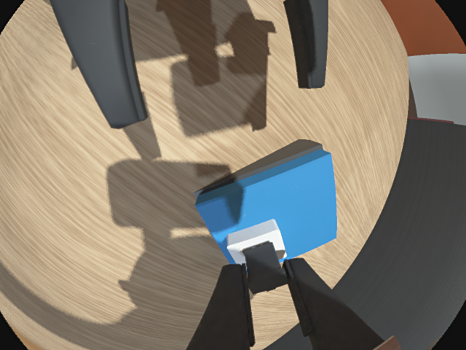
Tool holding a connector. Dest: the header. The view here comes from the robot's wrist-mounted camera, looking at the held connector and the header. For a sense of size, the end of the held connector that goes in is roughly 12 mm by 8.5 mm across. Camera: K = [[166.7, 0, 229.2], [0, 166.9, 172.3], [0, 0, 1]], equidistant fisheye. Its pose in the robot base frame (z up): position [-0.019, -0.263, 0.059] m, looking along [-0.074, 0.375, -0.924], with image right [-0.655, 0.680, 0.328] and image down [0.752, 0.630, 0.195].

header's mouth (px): x=258, y=252
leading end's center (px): x=260, y=252
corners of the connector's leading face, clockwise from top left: x=243, y=250, x=272, y=240, x=276, y=253, x=249, y=262
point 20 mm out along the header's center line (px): x=267, y=291
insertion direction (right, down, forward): [-0.02, -0.33, 0.94]
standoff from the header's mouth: 2 mm
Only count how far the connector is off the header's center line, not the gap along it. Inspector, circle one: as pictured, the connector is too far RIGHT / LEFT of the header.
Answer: Right
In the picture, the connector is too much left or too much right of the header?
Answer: Too much right
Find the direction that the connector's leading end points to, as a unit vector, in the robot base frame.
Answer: [-0.30, 0.13, -0.94]
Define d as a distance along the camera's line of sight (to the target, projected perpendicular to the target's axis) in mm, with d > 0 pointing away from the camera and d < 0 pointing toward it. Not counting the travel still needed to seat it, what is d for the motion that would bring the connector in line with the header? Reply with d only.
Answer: 2
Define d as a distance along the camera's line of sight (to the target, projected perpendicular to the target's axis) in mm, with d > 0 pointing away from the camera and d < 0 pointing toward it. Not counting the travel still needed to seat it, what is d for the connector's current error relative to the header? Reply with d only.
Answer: -2
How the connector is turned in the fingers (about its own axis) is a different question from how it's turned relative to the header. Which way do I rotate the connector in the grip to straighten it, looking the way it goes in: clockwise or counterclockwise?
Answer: clockwise
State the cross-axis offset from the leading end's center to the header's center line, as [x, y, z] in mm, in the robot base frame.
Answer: [1.8, 1.5, -0.4]
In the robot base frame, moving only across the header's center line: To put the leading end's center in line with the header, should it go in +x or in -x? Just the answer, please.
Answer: +x
